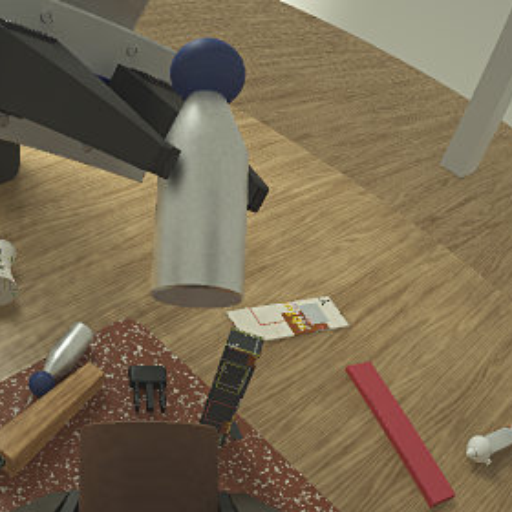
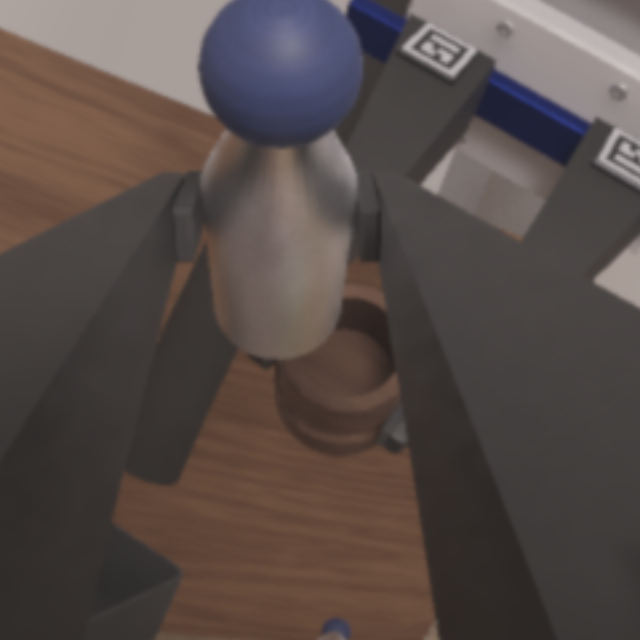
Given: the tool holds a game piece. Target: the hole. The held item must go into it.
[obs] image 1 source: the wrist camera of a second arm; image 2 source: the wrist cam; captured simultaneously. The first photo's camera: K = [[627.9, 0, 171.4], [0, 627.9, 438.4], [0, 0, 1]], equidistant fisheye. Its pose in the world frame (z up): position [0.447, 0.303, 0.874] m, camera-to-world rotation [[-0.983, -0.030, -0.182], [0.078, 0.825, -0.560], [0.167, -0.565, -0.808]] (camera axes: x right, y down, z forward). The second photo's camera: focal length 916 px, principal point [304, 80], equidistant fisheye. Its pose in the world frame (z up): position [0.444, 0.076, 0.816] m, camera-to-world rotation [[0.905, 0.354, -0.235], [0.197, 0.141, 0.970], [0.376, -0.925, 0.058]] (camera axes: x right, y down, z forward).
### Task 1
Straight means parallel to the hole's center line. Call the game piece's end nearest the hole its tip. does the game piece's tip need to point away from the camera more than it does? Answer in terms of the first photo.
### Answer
no

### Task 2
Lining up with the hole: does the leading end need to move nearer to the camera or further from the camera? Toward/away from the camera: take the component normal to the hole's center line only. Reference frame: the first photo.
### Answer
nearer

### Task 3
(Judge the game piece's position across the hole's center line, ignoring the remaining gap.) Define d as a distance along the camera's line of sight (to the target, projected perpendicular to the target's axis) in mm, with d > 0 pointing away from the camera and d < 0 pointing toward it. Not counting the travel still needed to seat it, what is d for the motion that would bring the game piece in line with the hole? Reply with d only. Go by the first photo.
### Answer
-9.0

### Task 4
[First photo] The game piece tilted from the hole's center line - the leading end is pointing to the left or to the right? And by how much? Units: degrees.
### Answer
left, 3°

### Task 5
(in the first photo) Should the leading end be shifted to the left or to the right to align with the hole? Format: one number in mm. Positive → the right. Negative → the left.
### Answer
-8.7

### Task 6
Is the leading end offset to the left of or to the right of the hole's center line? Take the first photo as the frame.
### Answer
right
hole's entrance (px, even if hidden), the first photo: [149, 428]
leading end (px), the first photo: [196, 298]
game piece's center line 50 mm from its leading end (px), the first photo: [207, 87]
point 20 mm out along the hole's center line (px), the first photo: [151, 321]
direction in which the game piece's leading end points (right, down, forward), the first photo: [-0.06, 1.00, 0.00]
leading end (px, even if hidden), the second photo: [277, 303]
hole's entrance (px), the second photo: [348, 345]
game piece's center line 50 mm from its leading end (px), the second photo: [280, 90]
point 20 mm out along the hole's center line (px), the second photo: [355, 307]
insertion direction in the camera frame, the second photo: [-0.01, 0.57, 0.82]
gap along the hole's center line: 27.5 mm
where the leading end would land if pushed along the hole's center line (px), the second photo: [280, 357]
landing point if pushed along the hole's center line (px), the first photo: [196, 434]
